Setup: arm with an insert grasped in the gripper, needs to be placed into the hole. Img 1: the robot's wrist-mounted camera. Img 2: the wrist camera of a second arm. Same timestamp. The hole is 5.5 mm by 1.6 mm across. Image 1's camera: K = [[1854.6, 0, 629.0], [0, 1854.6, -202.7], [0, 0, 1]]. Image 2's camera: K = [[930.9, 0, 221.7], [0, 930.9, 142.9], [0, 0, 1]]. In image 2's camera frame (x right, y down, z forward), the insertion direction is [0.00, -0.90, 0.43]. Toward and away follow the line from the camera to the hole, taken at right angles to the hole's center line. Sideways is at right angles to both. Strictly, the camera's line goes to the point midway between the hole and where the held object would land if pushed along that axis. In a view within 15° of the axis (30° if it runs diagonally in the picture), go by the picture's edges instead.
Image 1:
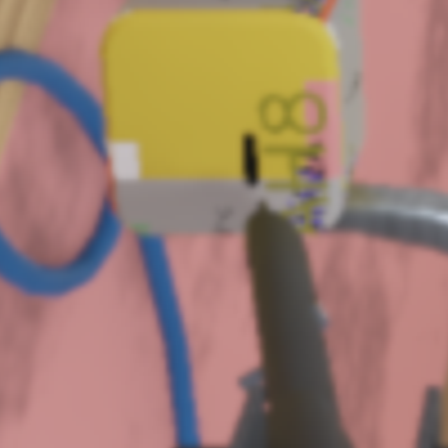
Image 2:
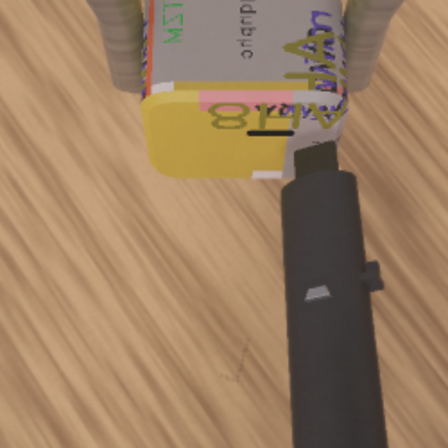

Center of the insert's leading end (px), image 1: [272, 219]
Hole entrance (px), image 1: [250, 160]
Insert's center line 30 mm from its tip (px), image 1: [302, 399]
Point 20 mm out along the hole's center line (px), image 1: [202, 268]
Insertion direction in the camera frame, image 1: [0.00, -0.25, 0.97]
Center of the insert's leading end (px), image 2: [314, 147]
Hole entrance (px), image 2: [270, 133]
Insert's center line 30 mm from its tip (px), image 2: [336, 411]
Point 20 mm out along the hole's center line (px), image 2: [274, 309]
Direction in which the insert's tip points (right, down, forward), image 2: [0.00, -0.76, 0.65]
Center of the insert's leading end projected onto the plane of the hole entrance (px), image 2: [313, 124]
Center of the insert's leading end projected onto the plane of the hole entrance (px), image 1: [277, 205]

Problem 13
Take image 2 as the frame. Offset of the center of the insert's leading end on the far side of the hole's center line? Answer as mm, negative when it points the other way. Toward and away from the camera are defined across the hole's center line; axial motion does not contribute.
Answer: -1.9

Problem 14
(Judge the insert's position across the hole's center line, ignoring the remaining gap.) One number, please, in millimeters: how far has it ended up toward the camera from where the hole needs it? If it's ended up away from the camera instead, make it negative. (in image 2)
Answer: +1.9 mm

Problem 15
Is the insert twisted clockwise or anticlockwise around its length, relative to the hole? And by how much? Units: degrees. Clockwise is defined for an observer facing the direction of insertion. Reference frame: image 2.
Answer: Anticlockwise, 25°

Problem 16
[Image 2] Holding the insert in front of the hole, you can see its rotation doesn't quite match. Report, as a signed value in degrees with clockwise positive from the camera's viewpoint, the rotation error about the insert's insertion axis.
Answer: -25 degrees

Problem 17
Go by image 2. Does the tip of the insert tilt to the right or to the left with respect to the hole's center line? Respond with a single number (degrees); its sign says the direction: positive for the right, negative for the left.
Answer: -1

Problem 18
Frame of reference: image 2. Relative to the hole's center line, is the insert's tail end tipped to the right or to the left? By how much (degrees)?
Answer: Right, 1°

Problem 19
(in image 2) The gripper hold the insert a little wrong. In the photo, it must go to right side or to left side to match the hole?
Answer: Left side

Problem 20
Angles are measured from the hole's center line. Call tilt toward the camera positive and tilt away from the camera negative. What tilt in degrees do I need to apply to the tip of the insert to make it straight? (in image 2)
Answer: +15°

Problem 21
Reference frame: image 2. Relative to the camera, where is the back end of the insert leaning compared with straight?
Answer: Toward the camera
